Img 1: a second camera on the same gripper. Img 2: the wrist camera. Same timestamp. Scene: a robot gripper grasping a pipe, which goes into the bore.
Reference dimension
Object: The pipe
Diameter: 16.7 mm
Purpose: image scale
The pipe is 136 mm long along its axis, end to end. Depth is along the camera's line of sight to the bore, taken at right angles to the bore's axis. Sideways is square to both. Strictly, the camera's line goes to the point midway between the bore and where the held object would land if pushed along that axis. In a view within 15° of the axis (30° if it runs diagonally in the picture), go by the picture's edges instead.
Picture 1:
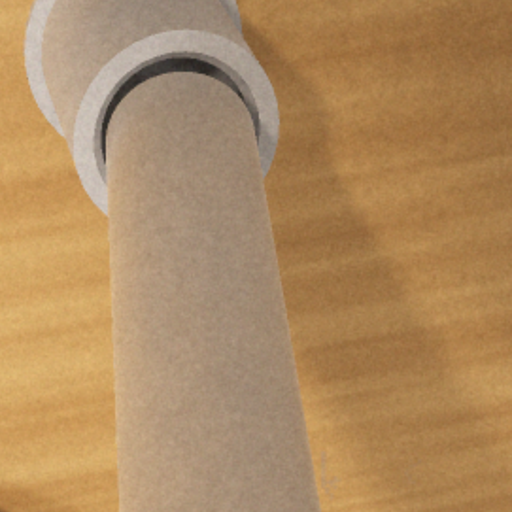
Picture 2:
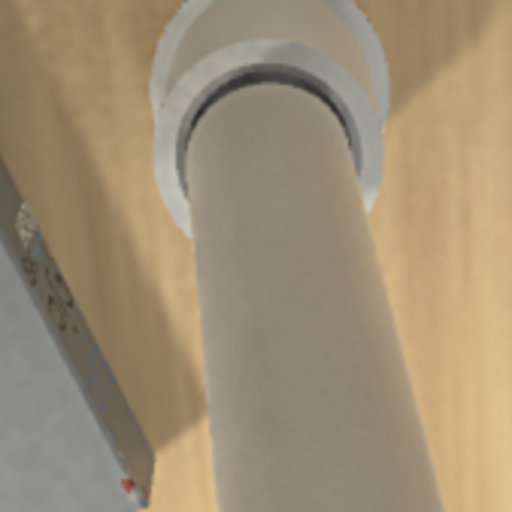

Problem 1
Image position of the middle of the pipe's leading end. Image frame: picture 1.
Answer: (180, 144)
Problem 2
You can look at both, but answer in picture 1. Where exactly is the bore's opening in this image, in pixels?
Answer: (177, 138)
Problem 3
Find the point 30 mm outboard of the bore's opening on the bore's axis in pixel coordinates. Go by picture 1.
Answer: (241, 270)
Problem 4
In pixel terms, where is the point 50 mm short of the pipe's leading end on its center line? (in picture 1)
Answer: (211, 438)
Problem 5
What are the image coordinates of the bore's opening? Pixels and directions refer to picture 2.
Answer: (268, 158)
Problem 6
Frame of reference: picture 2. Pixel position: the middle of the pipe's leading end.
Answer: (268, 163)
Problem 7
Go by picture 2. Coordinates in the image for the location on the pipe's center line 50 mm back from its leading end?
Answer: (318, 446)
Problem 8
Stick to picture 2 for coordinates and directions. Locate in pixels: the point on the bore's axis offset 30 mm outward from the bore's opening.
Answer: (266, 259)
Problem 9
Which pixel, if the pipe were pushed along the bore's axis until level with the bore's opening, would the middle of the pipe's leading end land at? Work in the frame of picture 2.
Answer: (268, 158)
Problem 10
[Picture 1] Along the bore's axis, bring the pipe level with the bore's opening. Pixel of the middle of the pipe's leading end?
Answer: (177, 138)
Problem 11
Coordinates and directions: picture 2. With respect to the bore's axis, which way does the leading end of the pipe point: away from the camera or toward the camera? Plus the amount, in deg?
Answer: toward, 9 deg
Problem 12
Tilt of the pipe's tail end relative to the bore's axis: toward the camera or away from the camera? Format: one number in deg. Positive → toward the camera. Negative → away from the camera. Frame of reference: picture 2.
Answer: -9
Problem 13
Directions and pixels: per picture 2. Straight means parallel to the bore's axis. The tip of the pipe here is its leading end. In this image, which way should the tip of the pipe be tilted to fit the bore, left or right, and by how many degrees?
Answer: Right, 5 degrees
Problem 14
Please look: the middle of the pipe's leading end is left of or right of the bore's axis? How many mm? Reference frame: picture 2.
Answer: 0.0 mm
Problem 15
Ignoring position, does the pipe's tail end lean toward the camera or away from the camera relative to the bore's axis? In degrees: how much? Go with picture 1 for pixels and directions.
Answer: away, 1 deg
